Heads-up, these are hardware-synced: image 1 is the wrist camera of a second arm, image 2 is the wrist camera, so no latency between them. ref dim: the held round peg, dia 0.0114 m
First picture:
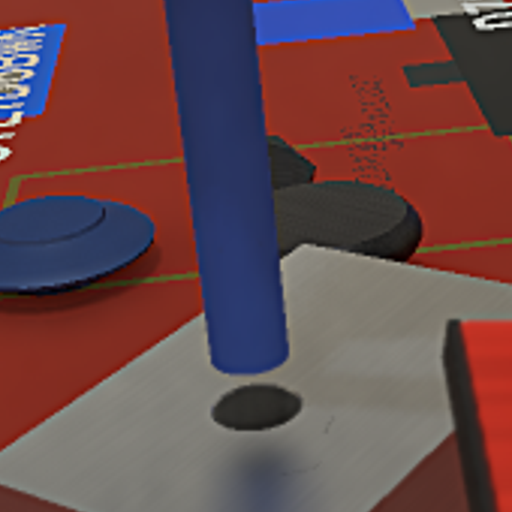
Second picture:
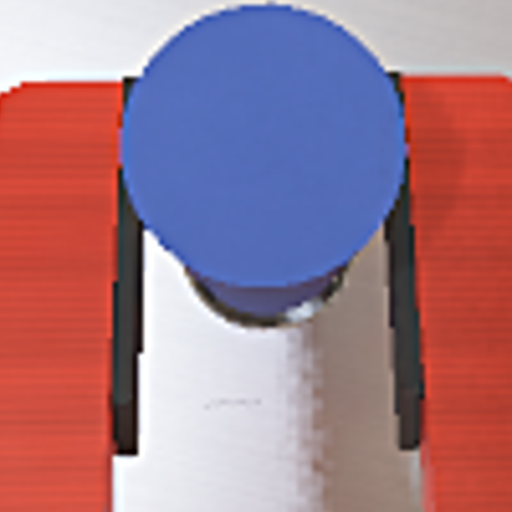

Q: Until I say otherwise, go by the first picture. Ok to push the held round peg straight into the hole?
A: Yes. It's lined up and straight, so guide it straight in.
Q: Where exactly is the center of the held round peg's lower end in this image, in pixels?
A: (250, 356)
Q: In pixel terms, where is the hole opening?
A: (256, 406)
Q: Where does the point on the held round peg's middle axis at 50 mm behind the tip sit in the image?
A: (210, 19)
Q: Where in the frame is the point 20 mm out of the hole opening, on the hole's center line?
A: (242, 284)
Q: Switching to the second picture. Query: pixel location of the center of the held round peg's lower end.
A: (266, 236)
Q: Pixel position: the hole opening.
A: (268, 242)
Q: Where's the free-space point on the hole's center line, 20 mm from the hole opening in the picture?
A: (268, 229)
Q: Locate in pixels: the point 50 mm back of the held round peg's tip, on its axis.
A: (265, 195)
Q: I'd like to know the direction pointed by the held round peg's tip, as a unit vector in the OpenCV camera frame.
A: [-0.08, 0.13, 0.99]
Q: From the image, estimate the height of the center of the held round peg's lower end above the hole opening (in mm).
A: 8.5 mm
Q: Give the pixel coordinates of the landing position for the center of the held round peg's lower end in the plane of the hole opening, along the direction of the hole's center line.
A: (266, 241)
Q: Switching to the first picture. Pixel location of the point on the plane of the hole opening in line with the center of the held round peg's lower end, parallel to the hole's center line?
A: (256, 407)
